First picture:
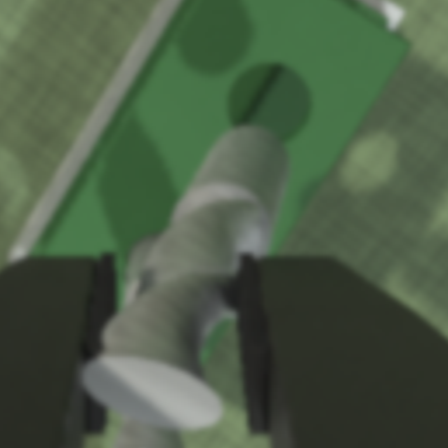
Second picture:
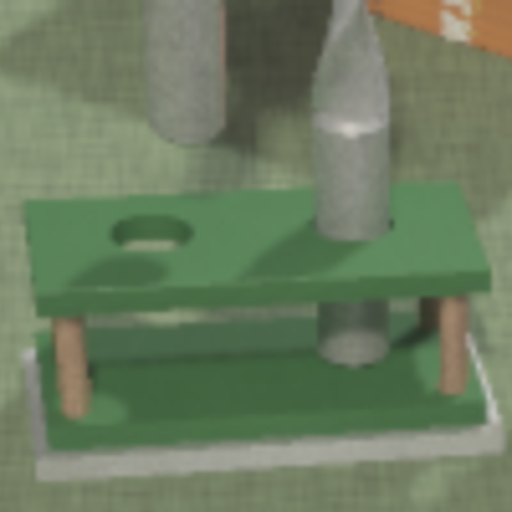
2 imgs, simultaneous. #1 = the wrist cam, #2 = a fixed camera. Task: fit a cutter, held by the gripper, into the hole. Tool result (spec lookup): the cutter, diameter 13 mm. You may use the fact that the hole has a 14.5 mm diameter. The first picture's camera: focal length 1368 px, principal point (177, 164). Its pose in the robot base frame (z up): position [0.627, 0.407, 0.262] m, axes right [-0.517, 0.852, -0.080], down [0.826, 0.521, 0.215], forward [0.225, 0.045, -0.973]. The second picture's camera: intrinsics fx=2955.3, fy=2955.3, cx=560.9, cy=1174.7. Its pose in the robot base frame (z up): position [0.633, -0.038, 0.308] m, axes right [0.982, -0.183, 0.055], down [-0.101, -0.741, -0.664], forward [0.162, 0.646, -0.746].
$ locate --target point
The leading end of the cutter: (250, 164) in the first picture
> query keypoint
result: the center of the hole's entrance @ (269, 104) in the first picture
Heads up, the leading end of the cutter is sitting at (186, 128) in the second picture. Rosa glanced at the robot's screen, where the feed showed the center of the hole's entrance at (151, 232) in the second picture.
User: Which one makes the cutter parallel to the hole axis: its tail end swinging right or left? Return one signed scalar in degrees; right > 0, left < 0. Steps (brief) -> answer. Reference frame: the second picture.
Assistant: Leading end at (186, 128)
20 mm back along its center line: (184, 18)
If it were straight, that would be at (180, 10)
The difference has a component of 3.3 px right
At about 6.15 px/mm, that's 3.3 / 6.15 = 0.5 mm
Its tail end leans asin(0.5 / 20) = 1° that way, so its leading end points left
So: -1
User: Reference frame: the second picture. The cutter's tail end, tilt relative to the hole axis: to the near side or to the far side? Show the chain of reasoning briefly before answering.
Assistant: Leading end at (186, 128)
20 mm back along its center line: (184, 18)
If it were straight, that would be at (180, 10)
The difference has a component of 7.3 px to the near side
At about 2.43 px/mm, that's 7.3 / 2.43 = 3.0 mm
Its tail end leans asin(3.0 / 20) = 9° that way, so its leading end points to the far side
So: near side
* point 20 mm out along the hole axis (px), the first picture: (277, 133)
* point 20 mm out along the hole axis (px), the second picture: (144, 120)
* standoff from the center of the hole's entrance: 18.6 mm
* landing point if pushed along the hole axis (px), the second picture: (191, 232)
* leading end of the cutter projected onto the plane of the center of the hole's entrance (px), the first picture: (244, 136)
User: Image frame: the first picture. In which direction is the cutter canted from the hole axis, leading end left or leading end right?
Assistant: right
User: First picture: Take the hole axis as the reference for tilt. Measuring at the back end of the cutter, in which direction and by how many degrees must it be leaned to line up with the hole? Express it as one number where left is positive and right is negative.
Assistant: -8°
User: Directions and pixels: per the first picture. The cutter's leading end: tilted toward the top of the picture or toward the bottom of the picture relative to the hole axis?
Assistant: down
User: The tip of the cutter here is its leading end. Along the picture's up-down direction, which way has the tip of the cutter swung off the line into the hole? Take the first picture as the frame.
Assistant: Downward
